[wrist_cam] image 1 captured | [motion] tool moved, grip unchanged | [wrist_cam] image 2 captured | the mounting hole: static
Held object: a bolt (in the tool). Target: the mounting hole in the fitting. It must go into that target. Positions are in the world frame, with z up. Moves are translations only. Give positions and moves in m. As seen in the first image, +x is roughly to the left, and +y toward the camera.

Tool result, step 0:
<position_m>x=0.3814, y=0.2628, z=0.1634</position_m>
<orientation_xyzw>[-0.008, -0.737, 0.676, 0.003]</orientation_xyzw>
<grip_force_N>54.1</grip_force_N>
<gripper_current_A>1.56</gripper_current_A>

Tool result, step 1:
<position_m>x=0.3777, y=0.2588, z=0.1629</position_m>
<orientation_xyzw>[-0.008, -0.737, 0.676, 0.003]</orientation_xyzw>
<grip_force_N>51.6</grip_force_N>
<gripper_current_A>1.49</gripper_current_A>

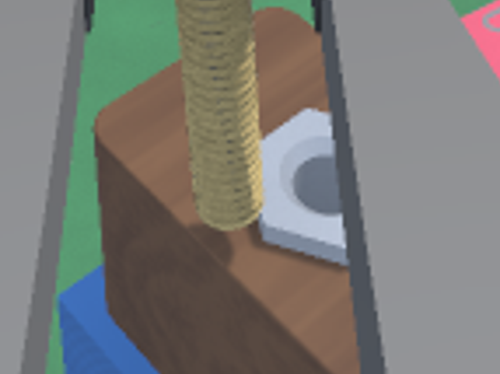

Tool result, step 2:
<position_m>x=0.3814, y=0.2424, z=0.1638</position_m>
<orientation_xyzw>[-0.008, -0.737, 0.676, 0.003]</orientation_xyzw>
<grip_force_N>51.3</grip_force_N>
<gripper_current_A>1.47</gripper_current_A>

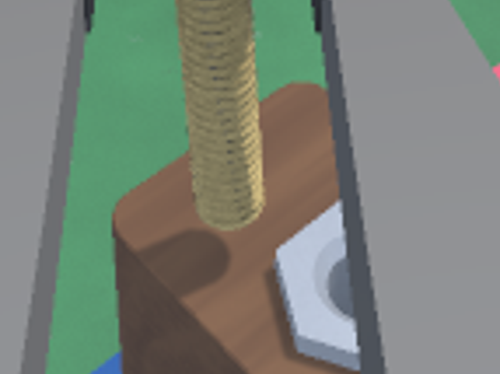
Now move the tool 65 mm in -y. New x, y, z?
x=0.3814, y=0.1774, z=0.1638
